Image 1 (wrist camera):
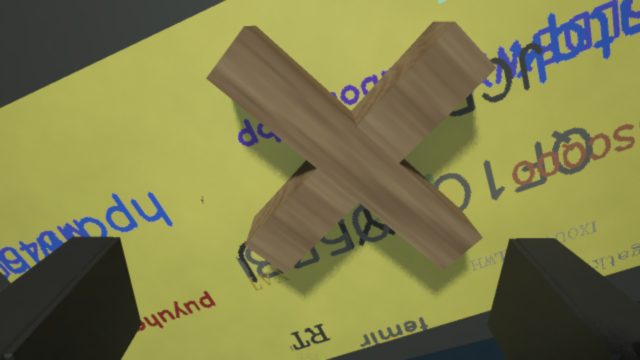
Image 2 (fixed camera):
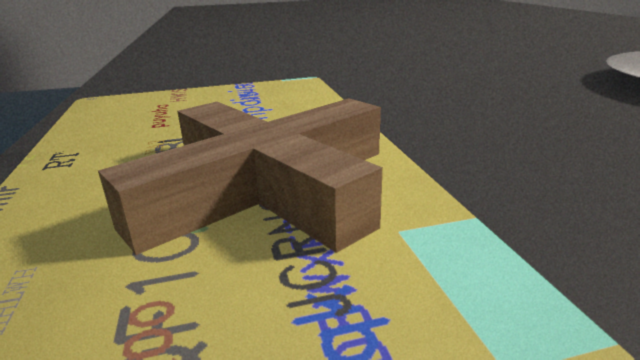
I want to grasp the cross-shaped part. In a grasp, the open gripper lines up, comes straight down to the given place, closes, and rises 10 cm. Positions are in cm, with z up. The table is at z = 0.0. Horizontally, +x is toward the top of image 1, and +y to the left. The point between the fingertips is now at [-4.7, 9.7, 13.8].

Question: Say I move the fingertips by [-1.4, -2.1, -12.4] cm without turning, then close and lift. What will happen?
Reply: It's held firmly, and lifts cleanly.

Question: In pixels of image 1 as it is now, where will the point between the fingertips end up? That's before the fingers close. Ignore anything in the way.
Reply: [354, 154]

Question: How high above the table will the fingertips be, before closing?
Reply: 1.5 cm

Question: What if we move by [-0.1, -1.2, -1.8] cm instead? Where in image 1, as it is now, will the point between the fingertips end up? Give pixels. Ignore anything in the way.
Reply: [359, 240]

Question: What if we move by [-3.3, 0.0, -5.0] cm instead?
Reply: [316, 265]

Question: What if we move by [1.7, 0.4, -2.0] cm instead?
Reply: [299, 175]

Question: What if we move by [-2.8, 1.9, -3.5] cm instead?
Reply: [259, 282]

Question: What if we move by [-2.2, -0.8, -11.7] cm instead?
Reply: [332, 172]

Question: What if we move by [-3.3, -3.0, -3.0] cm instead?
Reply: [408, 303]

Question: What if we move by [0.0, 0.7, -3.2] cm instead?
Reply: [293, 213]
